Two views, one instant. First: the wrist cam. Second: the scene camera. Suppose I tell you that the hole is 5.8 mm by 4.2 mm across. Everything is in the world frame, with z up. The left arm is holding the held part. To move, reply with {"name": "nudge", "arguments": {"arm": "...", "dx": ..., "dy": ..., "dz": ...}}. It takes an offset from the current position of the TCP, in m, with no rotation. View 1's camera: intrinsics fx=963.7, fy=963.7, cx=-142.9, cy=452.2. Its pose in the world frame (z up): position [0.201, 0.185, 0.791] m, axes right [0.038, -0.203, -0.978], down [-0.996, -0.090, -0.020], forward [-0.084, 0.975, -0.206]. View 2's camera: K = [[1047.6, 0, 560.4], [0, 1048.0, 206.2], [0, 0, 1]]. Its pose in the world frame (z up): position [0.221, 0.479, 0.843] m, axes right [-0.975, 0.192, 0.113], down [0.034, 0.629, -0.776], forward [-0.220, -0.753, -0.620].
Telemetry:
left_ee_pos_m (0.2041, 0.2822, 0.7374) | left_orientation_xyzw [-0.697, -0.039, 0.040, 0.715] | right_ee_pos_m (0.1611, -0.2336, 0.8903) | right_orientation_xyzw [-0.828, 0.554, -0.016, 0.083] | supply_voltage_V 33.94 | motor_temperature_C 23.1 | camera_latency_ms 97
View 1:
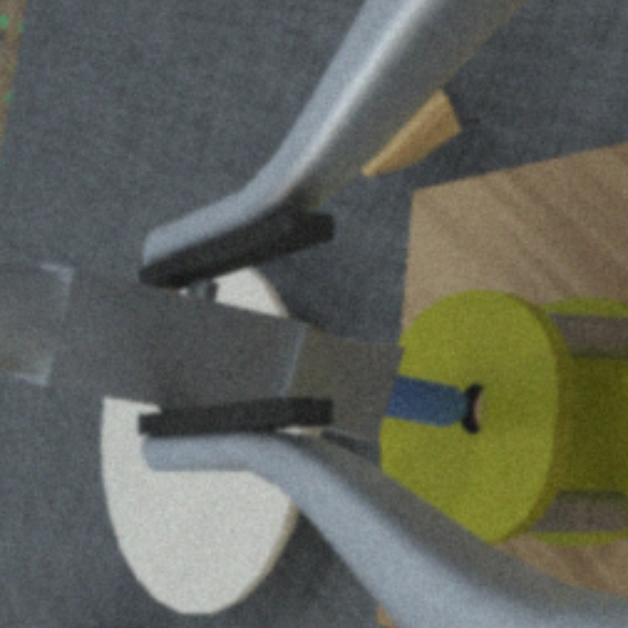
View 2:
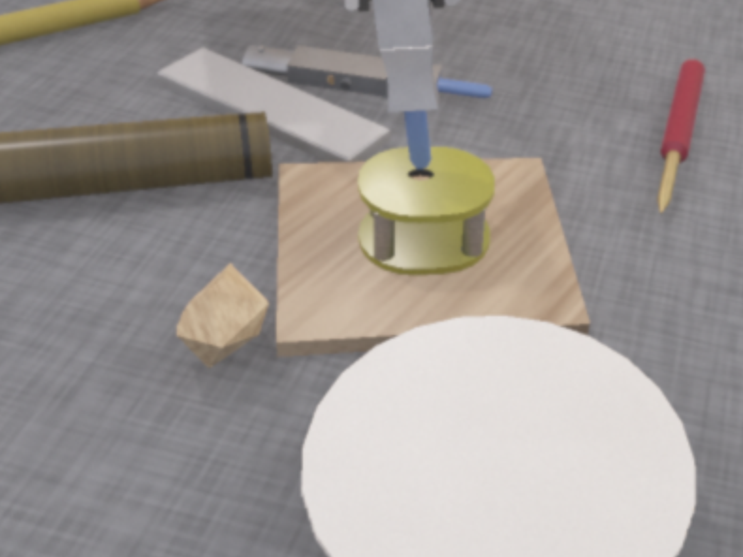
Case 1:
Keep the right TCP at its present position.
{"name": "nudge", "arguments": {"arm": "right", "dx": 0.0000, "dy": 0.0000, "dz": 0.0000}}
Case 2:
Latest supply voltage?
33.94 V
